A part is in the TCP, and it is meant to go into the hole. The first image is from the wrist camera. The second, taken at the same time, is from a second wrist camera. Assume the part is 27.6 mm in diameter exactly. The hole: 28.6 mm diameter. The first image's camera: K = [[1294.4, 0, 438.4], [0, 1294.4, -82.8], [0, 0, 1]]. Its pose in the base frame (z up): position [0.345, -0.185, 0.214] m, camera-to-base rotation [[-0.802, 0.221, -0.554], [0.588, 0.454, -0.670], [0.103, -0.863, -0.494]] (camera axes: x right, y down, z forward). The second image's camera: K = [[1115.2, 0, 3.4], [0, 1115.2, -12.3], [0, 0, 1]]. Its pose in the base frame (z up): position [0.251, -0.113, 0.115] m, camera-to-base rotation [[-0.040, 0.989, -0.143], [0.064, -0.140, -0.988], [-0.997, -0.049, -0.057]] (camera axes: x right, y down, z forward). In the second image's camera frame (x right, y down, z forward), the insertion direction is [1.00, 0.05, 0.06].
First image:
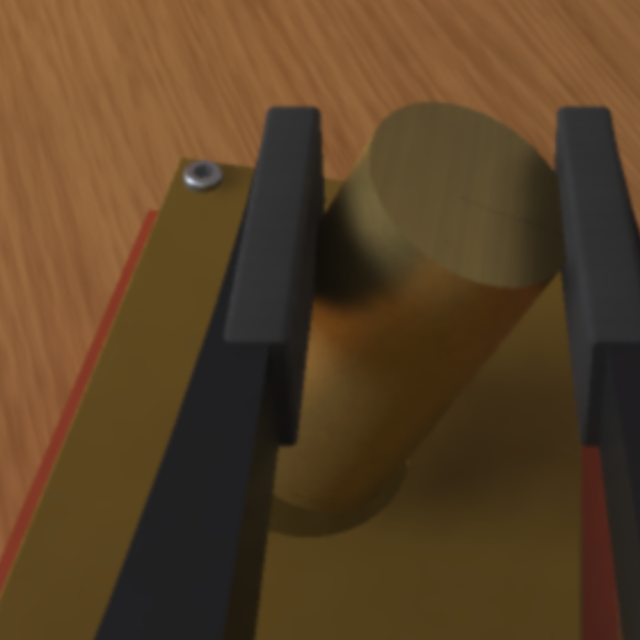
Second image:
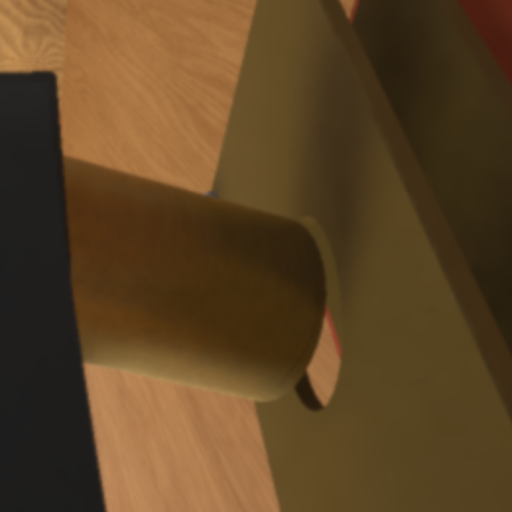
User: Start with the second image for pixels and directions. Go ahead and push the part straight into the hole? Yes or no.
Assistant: No. Tilt the part's tail end 10 degrees down in the image and 17 degrees farther from the camera, pivoting on its tip. Then slide it straight in.

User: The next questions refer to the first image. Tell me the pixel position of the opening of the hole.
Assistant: (310, 445)

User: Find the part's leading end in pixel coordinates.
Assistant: (315, 415)

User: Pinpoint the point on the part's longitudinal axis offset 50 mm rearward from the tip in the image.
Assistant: (471, 192)

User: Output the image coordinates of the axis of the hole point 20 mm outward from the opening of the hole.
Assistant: (318, 347)

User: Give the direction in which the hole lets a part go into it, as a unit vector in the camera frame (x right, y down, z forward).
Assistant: [-0.10, 0.86, 0.49]

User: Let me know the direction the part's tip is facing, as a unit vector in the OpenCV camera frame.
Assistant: [-0.43, 0.74, 0.52]

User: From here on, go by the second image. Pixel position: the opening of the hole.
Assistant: (308, 311)

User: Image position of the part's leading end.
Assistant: (269, 307)

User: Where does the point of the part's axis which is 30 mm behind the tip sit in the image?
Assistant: (95, 263)

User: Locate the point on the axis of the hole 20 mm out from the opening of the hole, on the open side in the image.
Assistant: (179, 307)

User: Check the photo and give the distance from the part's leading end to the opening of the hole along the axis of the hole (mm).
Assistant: 6.0 mm

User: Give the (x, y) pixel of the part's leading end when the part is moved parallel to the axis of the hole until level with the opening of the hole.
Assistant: (308, 308)

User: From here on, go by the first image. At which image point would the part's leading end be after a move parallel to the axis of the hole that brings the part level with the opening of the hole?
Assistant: (313, 444)

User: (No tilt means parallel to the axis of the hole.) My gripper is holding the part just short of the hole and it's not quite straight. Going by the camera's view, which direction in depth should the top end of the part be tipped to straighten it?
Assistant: Away from the camera

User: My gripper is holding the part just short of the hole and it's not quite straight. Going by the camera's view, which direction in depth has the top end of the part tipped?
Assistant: Toward the camera
